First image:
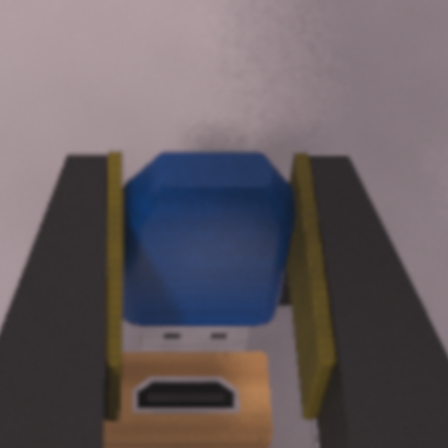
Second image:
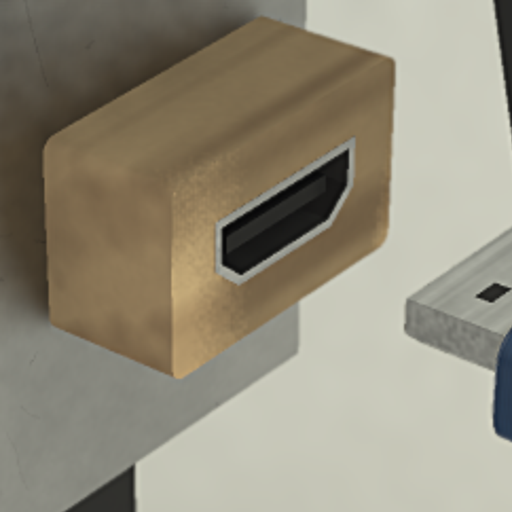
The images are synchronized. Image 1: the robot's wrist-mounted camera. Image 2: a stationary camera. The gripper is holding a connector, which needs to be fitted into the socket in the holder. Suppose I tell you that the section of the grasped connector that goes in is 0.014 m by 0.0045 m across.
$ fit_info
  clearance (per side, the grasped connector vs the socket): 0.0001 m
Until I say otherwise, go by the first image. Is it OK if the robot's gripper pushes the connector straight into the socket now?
Yes. It's lined up and straight, so push it straight in.
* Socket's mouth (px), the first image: (185, 395)
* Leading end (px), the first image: (192, 339)
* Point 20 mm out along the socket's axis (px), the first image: (195, 320)
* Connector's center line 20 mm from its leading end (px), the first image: (203, 251)
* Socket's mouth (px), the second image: (285, 217)
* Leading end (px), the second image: (465, 283)
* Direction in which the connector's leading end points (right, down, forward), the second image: [-0.70, -0.41, 0.59]
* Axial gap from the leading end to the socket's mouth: 15 mm
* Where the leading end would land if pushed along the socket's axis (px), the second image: (285, 216)
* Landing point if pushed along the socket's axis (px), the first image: (185, 395)
